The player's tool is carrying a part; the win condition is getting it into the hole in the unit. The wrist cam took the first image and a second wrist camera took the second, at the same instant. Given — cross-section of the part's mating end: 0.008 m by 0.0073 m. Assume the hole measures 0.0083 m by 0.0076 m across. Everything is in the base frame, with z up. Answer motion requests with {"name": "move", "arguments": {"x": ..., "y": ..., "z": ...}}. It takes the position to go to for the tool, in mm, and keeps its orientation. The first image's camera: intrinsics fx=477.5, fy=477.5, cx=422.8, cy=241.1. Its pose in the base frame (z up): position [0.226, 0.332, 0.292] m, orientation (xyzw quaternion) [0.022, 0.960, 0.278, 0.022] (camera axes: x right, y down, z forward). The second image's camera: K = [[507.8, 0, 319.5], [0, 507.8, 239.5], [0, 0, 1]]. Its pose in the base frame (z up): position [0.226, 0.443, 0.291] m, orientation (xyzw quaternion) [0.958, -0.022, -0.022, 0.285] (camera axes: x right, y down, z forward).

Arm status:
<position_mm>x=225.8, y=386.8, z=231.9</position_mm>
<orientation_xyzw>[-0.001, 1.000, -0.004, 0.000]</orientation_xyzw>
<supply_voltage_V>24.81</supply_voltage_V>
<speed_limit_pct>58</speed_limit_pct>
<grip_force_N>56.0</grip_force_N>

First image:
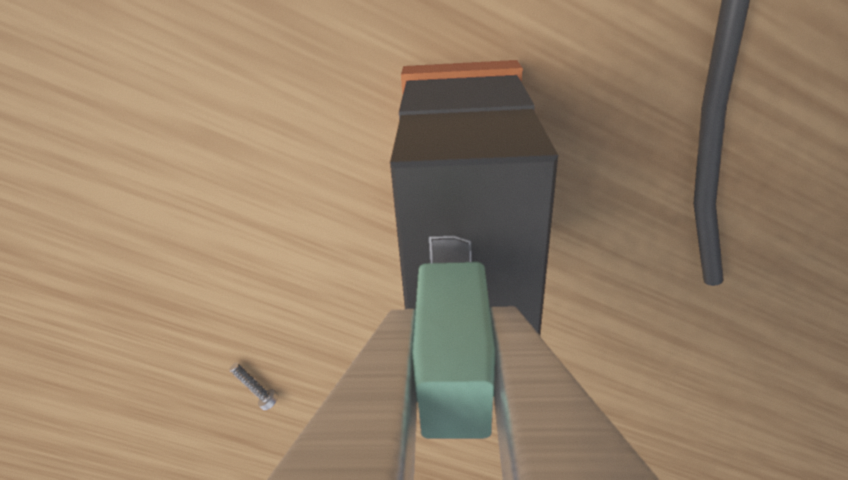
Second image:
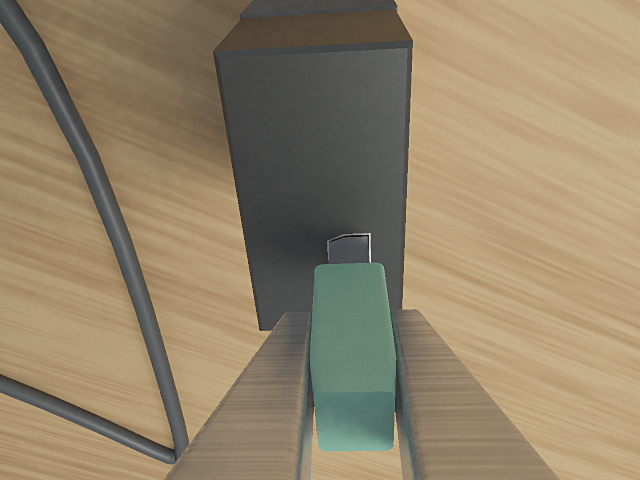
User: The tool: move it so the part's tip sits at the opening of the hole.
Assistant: {"name": "move", "arguments": {"x": 226.0, "y": 386.8, "z": 231.7}}

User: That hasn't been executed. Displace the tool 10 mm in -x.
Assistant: {"name": "move", "arguments": {"x": 215.8, "y": 386.8, "z": 231.9}}
